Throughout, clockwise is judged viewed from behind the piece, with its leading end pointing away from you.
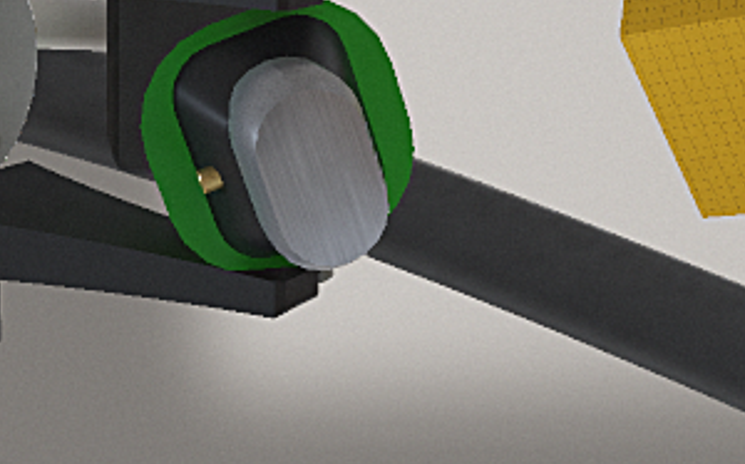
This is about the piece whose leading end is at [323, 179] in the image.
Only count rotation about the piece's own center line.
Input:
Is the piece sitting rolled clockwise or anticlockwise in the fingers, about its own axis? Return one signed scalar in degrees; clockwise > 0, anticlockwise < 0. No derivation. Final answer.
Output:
19
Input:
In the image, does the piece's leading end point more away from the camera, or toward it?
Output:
toward
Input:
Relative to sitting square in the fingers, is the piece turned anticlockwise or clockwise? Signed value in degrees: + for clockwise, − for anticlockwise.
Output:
19
